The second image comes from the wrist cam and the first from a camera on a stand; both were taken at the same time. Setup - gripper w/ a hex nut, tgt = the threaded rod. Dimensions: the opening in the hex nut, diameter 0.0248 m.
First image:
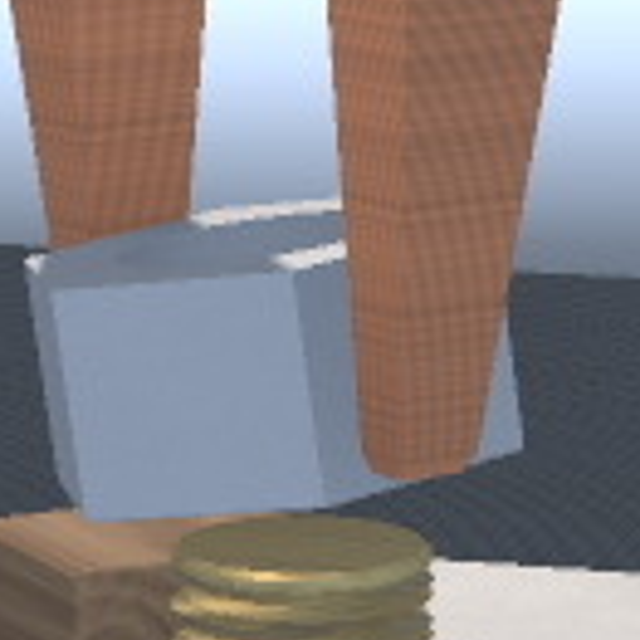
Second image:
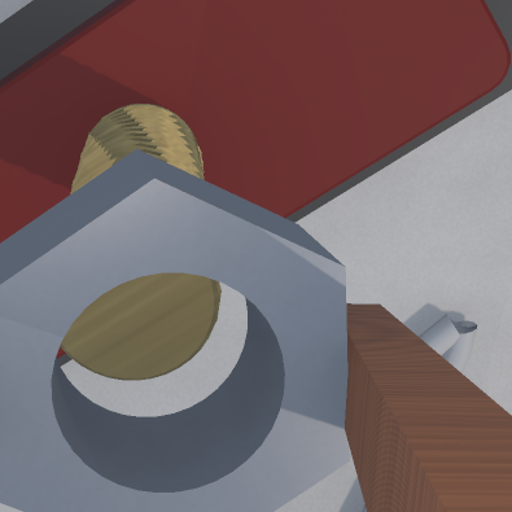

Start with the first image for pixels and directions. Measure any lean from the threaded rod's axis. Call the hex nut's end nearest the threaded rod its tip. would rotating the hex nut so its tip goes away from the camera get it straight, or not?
yes

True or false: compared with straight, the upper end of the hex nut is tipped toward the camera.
False

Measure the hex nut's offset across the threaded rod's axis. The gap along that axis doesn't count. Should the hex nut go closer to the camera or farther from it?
Closer

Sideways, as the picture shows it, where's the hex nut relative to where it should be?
Too far left

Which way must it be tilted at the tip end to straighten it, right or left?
left

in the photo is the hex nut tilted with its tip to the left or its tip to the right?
right
